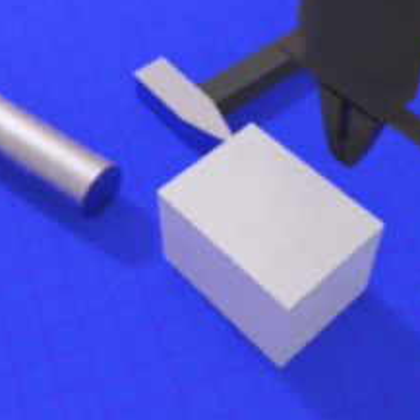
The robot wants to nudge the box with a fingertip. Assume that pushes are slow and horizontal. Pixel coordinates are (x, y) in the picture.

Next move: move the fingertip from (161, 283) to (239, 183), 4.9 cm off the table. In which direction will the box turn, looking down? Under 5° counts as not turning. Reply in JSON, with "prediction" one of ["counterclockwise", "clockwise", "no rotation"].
{"prediction": "clockwise"}
